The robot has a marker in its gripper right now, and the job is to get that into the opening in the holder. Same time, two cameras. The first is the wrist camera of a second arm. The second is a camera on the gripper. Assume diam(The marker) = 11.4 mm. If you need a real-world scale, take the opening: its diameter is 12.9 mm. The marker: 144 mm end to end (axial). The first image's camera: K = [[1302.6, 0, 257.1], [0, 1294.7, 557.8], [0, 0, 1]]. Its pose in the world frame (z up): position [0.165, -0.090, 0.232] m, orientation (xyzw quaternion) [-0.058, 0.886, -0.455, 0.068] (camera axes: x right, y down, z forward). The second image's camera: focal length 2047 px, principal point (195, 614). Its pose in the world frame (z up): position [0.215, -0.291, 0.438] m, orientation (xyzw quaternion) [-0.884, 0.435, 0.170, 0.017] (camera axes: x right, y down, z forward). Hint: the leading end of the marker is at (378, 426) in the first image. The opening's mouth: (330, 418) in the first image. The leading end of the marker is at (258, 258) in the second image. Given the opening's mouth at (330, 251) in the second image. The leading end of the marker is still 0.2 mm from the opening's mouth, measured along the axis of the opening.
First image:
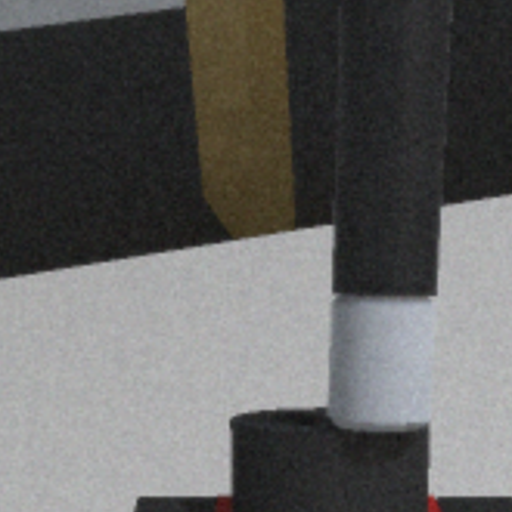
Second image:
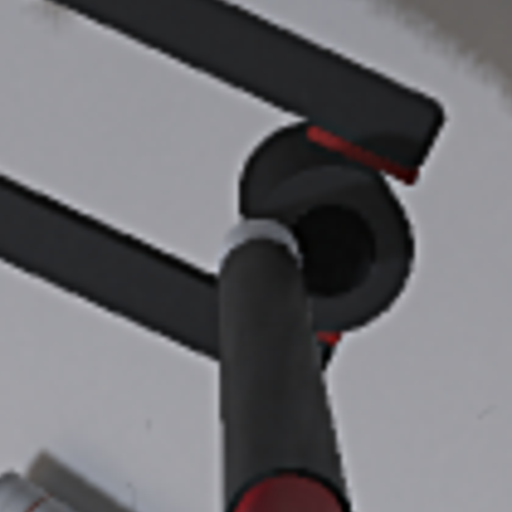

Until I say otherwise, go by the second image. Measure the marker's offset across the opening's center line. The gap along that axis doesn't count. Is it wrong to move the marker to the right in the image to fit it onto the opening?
No

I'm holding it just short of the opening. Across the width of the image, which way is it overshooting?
To the left.

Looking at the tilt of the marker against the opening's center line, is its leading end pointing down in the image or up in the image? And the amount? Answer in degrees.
Up, 1 degree
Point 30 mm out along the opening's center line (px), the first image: (333, 154)
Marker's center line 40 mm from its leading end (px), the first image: (394, 45)
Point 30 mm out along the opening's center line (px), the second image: (345, 294)
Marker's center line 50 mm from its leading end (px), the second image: (267, 344)
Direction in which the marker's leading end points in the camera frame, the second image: [0.01, -0.36, 0.93]
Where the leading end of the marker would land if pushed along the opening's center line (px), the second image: (257, 257)
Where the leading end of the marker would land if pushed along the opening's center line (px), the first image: (378, 428)

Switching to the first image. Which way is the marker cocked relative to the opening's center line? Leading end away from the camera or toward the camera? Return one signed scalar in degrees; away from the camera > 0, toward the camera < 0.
0

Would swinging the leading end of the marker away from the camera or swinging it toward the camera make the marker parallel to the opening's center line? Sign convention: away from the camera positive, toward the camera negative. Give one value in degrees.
0
